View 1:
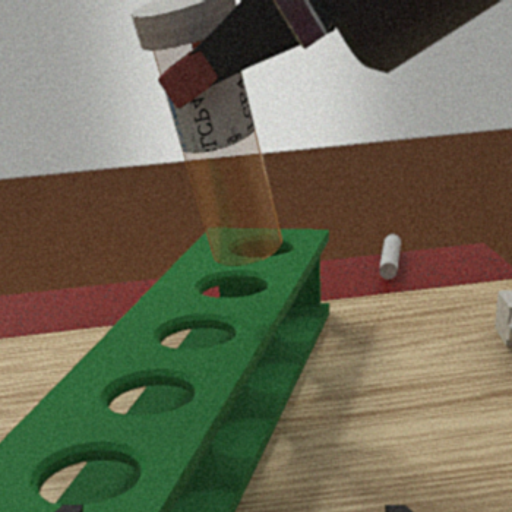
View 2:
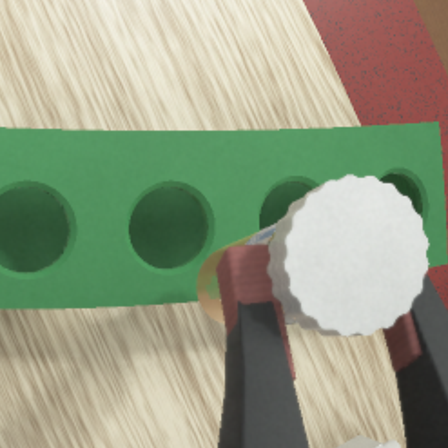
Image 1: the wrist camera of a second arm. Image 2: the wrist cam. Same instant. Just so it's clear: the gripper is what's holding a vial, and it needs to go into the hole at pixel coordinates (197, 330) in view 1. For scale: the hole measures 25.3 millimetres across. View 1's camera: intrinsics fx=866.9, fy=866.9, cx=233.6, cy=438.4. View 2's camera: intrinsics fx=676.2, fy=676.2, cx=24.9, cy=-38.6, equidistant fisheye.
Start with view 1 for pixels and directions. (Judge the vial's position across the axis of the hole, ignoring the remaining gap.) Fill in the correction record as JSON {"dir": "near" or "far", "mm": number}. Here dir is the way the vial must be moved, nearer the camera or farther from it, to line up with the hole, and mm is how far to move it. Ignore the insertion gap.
{"dir": "near", "mm": 4.0}
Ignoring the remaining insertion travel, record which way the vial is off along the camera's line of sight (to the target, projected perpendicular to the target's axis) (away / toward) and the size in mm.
Away, 4.0 mm
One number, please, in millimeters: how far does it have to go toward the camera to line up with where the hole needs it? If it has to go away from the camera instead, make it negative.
+4.0 mm
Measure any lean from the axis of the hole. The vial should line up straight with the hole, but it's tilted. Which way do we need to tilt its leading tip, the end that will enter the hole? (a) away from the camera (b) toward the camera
b
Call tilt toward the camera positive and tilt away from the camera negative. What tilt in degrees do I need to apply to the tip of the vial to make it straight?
+6°
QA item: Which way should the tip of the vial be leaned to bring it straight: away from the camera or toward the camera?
The tip should be leaned 6° toward the camera.
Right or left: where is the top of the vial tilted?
left
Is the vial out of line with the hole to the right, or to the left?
right
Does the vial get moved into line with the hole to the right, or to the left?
left
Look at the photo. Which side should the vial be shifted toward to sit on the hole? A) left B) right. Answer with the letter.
A
